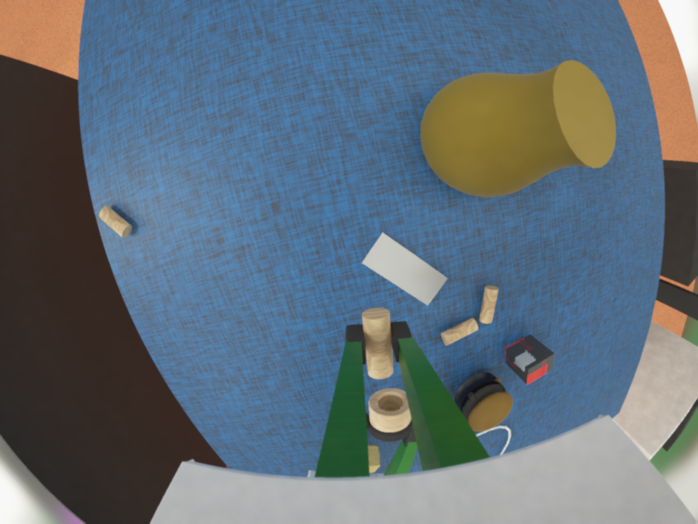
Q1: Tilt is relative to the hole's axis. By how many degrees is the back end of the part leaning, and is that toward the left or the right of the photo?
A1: 2°, toward the left.
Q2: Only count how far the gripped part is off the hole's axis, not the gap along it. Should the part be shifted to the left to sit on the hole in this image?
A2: No
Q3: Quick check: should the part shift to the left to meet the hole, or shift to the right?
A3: It should shift to the right.
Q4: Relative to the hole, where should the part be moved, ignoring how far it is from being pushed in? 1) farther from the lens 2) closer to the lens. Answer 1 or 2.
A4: 1
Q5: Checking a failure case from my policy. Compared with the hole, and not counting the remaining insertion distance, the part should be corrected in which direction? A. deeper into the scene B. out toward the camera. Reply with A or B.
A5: A
